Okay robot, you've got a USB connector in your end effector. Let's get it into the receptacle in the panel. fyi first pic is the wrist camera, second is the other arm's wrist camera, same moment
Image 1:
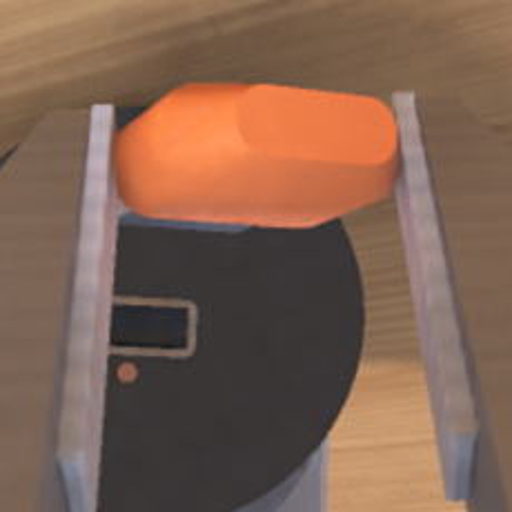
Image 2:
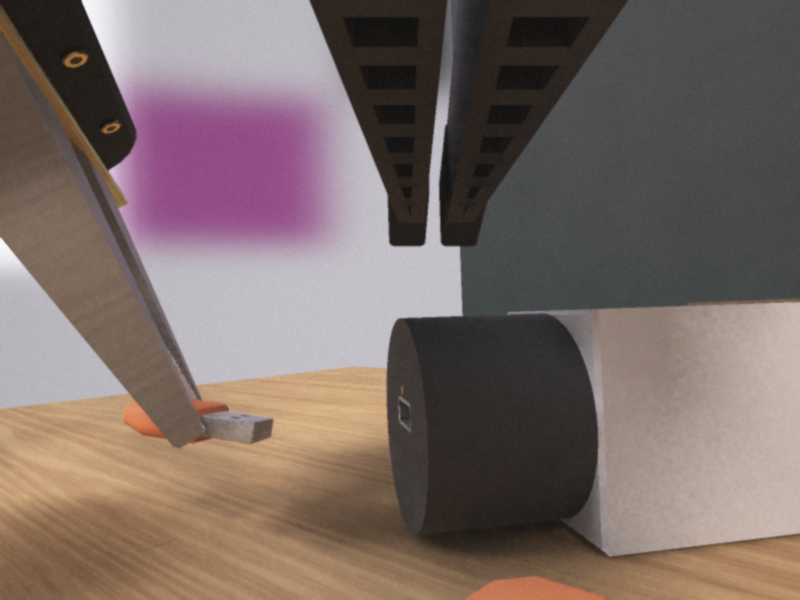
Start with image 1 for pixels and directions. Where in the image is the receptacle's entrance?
(130, 325)
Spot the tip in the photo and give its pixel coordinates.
(174, 203)
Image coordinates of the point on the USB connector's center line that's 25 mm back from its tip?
(291, 139)
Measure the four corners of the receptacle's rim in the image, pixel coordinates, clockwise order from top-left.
(74, 301), (189, 307), (187, 350), (70, 344)
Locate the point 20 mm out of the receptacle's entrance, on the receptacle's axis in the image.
(129, 266)
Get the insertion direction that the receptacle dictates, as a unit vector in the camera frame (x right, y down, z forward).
[-0.12, 0.37, 0.92]
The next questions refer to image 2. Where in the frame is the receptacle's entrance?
(404, 413)
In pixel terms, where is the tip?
(263, 430)
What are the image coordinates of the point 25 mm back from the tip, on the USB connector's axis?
(157, 414)
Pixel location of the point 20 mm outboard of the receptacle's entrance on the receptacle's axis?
(313, 419)
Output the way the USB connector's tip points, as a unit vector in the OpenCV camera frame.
[0.98, 0.11, -0.14]
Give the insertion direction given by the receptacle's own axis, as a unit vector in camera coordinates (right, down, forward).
[0.98, -0.03, 0.19]
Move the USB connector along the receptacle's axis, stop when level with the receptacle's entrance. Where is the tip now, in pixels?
(401, 421)
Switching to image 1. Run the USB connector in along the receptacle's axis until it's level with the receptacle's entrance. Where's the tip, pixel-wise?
(168, 306)
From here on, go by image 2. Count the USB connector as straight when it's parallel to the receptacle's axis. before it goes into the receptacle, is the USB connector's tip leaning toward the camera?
yes
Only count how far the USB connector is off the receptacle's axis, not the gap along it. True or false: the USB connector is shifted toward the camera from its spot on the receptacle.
False
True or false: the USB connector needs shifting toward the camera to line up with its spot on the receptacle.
True
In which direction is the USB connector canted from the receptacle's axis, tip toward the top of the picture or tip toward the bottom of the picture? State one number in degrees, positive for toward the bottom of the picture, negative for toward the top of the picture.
11.7
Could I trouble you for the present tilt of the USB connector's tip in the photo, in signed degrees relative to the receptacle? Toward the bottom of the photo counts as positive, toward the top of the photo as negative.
+11.7°
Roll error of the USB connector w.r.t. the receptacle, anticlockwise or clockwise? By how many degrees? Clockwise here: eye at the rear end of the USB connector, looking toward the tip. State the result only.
Anticlockwise, 4.3°
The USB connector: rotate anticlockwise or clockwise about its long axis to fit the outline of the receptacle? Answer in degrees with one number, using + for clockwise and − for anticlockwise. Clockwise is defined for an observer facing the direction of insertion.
4.3
